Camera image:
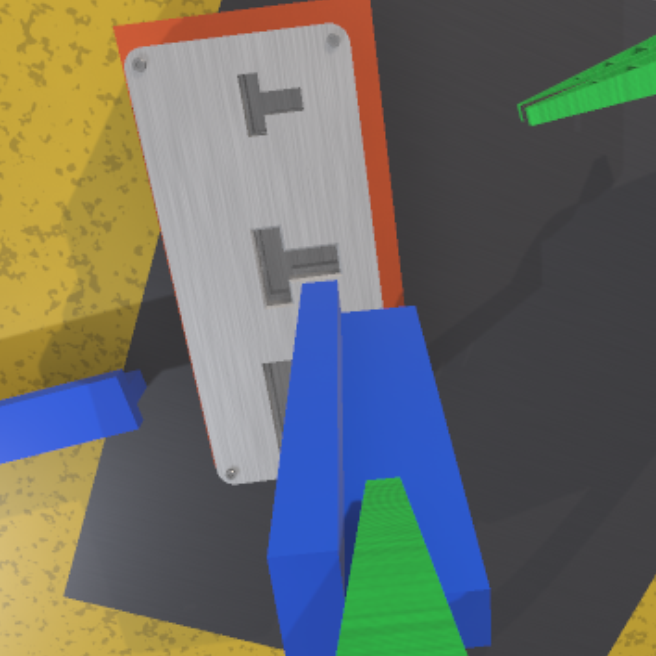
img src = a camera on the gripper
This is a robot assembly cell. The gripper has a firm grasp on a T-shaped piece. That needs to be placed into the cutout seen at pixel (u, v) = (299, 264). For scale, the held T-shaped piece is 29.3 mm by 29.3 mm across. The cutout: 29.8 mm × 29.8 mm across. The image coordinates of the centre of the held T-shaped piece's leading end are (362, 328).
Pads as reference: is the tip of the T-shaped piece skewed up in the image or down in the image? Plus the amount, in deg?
Up, 6°
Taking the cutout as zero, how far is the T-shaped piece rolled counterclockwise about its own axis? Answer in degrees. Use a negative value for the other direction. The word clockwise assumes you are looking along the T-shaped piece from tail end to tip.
-2
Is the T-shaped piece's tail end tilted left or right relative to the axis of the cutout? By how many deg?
Right, 1°
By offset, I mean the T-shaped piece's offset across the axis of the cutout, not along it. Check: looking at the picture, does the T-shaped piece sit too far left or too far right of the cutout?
Too far right
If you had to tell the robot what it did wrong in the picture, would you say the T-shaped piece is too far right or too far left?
I'd say it's too far right.
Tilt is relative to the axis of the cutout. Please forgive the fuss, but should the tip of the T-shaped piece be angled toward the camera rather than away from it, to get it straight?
No
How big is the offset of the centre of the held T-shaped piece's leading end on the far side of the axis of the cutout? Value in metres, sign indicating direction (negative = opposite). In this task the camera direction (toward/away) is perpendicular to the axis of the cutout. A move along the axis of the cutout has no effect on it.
-0.0063
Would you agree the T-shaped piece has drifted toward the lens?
Yes
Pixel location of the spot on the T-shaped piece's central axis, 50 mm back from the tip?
(370, 426)
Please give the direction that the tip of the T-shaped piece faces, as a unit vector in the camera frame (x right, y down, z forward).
[-0.05, -0.41, 0.91]
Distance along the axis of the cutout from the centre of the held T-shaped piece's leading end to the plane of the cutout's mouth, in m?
Unclear from this far: about 0.0730 to 0.1020 m. A closer look would help.
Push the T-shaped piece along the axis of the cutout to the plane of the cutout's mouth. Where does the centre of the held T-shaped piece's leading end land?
(356, 253)
